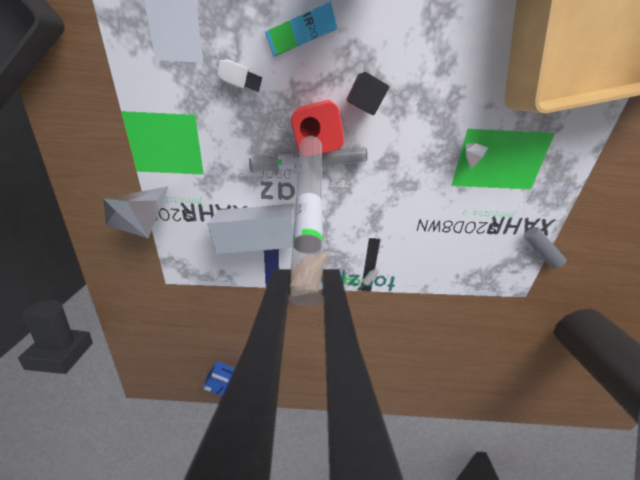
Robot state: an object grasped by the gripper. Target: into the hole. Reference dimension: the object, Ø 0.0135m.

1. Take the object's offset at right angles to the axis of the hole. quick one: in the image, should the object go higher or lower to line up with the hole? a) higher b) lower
a
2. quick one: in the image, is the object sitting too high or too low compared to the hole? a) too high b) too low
b
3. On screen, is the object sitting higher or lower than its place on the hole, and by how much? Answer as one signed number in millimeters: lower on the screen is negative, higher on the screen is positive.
-5.4 mm
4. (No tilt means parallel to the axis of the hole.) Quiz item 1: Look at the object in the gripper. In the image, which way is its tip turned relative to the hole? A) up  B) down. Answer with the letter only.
A
